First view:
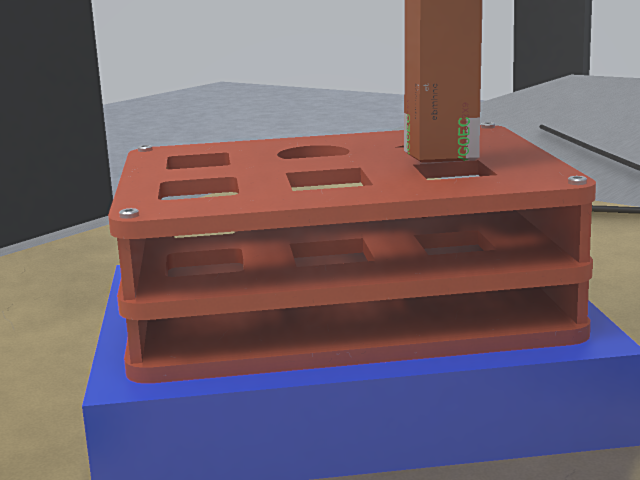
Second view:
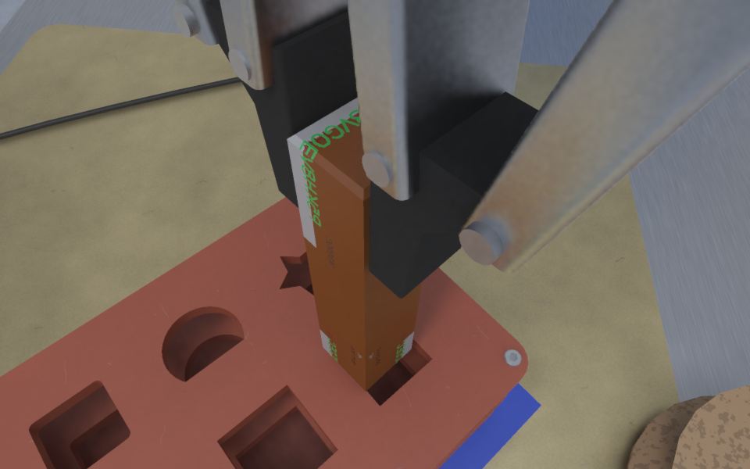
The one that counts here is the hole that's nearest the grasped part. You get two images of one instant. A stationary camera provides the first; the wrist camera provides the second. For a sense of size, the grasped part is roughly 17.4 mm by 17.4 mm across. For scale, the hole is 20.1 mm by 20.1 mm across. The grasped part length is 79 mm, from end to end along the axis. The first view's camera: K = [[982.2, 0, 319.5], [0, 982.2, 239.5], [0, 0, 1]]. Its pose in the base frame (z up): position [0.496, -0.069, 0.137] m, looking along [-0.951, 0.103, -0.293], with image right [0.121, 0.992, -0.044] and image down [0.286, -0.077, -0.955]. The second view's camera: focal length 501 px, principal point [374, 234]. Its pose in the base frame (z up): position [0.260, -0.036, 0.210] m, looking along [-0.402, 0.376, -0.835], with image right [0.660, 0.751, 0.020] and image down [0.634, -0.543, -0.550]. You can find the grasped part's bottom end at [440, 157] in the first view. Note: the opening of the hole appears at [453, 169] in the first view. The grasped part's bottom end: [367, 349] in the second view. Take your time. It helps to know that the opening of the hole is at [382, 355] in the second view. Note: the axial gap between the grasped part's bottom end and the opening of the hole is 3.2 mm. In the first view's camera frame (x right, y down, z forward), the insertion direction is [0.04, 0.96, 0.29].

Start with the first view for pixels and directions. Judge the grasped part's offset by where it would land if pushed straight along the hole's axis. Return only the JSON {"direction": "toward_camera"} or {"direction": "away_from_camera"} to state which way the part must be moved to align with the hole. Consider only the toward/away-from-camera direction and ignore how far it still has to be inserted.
{"direction": "toward_camera"}

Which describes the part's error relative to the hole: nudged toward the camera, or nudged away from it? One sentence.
It's nudged away from the camera.

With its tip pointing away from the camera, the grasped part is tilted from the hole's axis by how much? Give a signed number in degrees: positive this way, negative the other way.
-3

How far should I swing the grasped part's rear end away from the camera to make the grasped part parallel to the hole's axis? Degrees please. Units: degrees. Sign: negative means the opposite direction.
-3

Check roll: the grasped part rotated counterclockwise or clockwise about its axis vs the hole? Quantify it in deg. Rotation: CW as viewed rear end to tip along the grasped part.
Counterclockwise, 2°

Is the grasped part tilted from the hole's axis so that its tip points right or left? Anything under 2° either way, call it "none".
none

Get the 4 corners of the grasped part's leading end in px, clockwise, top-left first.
[408, 154], [458, 152], [474, 160], [421, 162]

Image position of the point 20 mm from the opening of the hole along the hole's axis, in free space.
[453, 100]

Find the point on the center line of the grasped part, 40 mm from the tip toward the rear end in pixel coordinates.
[442, 15]

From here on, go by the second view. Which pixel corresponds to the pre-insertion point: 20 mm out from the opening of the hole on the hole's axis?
[385, 327]

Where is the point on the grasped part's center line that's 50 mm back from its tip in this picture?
[366, 246]

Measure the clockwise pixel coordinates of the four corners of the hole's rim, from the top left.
[333, 352], [385, 310], [432, 359], [380, 406]

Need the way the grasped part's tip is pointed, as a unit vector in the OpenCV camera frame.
[-0.01, 0.60, 0.80]

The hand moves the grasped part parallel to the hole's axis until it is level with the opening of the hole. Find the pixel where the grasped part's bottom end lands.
[366, 353]

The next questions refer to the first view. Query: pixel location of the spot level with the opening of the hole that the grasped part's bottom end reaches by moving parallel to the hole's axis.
[440, 167]

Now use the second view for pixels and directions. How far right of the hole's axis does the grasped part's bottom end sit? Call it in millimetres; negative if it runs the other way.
-4.6

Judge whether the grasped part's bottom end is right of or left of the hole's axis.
Left
